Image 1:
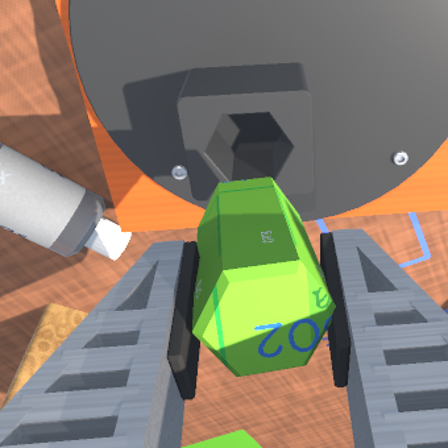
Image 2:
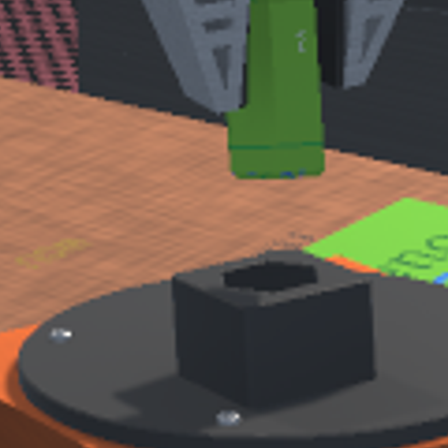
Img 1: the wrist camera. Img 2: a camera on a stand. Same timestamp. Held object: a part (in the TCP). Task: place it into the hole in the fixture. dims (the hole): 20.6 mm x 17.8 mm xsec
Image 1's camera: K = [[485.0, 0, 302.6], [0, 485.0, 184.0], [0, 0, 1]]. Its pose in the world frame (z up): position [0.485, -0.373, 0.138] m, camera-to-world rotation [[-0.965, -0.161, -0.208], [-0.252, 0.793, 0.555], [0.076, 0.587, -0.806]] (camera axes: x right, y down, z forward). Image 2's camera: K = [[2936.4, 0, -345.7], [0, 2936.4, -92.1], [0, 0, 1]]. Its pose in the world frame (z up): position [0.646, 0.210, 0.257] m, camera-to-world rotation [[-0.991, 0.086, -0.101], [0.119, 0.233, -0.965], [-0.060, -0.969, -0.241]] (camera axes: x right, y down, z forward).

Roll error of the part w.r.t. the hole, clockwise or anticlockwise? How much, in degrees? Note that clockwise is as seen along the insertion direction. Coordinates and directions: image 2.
0 degrees

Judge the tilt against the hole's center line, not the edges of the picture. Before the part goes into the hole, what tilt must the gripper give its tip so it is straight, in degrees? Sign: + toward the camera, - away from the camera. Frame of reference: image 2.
-12°

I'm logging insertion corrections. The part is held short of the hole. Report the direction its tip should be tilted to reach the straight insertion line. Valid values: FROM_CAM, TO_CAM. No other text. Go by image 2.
FROM_CAM

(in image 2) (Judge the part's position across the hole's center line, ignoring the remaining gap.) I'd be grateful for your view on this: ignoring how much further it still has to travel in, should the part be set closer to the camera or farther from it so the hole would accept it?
farther

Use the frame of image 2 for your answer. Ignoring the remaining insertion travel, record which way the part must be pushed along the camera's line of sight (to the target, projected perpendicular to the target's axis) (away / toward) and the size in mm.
Away, 3.9 mm

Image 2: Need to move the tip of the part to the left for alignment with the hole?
Yes

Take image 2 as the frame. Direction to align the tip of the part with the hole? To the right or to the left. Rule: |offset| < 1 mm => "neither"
Left
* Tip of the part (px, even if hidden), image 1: (248, 218)
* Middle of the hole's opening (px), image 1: (249, 149)
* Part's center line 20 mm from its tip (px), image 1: (257, 269)
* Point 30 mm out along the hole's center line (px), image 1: (245, 226)
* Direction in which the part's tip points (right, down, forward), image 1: [-0.18, -0.35, 0.92]
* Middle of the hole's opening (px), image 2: (269, 276)
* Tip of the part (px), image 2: (277, 176)
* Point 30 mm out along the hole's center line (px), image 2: (261, 127)
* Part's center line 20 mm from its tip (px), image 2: (270, 73)
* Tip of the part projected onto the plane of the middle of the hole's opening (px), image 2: (283, 281)
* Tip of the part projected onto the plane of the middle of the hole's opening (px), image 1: (250, 166)

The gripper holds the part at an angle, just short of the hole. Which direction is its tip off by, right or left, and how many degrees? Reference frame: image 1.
Left, 5 degrees

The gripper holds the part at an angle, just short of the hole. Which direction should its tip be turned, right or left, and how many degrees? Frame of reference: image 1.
Right, 5 degrees

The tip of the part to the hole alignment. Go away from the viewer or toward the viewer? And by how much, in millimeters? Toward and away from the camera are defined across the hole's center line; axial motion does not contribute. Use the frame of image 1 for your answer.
Toward, 4.6 mm
